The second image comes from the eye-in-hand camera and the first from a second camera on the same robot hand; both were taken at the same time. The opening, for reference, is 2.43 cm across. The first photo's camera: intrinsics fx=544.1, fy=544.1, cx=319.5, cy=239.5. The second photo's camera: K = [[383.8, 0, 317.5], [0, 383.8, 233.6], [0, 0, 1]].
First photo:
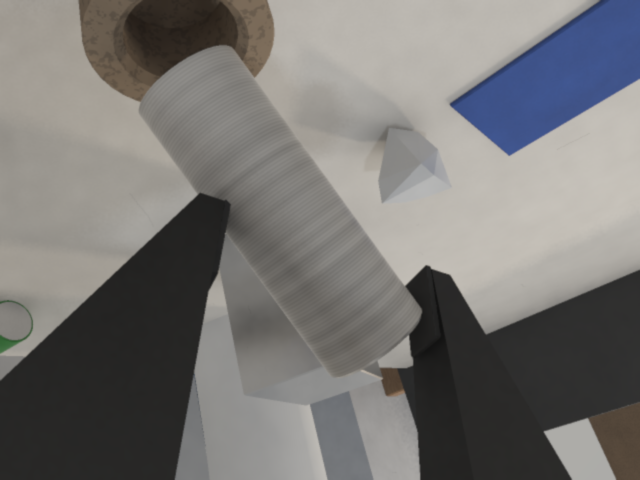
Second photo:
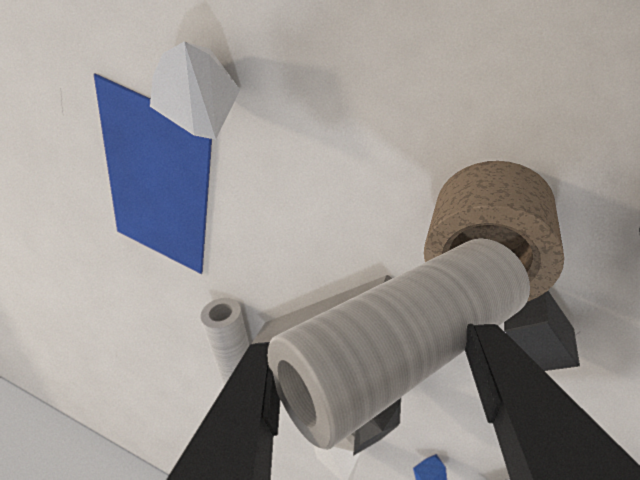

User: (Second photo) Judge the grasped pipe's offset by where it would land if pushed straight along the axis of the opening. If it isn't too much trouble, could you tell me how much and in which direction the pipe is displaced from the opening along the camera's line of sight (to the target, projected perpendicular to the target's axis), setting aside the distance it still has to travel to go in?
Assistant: 1.6 mm toward the camera
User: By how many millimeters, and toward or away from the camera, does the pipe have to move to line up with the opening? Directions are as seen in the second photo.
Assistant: 1.6 mm away from the camera.
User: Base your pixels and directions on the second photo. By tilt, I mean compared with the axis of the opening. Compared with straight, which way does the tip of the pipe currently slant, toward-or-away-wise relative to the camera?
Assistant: Away from the camera
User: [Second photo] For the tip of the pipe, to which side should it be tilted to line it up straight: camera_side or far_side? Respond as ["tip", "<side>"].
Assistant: ["tip", "camera_side"]
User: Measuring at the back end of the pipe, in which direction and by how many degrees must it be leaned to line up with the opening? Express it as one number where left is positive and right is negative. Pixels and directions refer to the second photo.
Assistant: -30.2°
